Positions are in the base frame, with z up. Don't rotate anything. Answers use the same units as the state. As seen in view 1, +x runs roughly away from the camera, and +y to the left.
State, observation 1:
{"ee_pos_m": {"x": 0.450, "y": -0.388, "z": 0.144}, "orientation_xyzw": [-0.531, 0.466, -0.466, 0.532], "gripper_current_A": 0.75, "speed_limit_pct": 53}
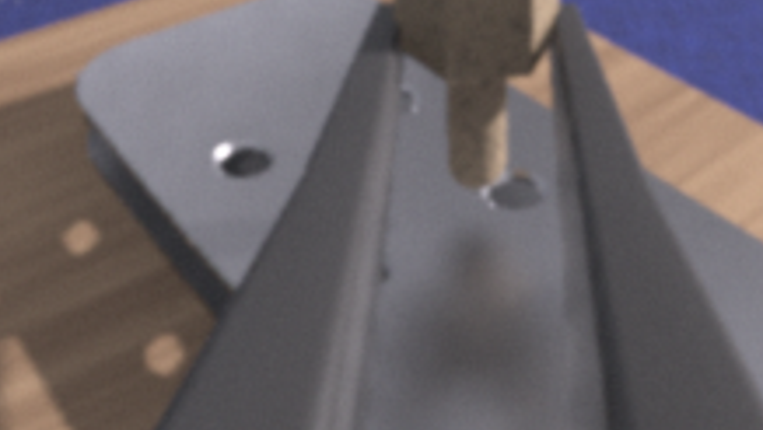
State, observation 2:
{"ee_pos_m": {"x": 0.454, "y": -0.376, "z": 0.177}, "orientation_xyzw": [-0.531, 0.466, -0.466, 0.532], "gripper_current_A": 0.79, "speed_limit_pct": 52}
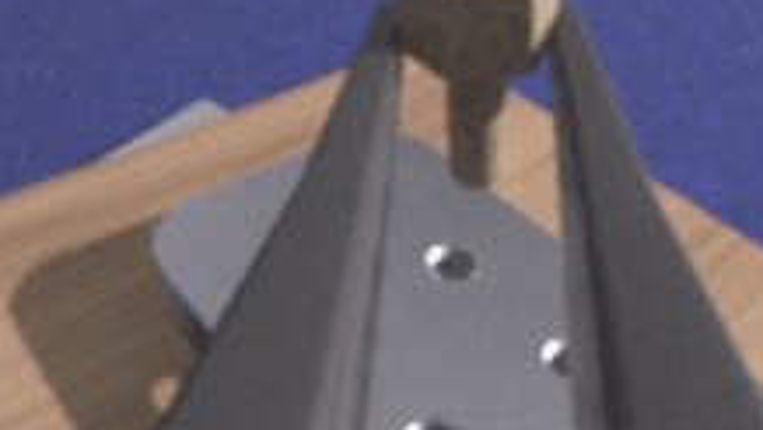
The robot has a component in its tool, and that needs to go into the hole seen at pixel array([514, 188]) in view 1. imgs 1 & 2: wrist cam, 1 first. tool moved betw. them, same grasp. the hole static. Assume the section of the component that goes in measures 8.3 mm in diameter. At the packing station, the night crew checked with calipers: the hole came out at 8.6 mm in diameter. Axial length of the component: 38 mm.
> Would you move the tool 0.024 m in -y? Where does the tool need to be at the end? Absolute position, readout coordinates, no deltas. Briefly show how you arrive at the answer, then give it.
Now at {"x": 0.454, "y": -0.376, "z": 0.177}
Move by {"x": 0.000, "y": -0.024, "z": 0.000}
x: 0.454 + 0.000 = 0.454
y: -0.376 - 0.024 = -0.400
z: 0.177 + 0.000 = 0.177
Final answer: {"x": 0.454, "y": -0.400, "z": 0.177}
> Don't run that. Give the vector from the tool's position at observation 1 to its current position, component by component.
{"x": 0.004, "y": 0.012, "z": 0.033}
